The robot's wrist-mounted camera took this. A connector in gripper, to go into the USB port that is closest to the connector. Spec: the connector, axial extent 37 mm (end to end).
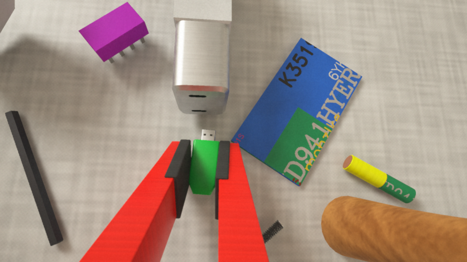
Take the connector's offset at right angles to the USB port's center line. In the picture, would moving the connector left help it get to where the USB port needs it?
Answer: Yes

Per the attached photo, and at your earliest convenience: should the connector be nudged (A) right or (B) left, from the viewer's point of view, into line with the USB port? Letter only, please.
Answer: B

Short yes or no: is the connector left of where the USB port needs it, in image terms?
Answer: No

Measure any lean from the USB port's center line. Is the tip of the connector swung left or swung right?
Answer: It's swung right.
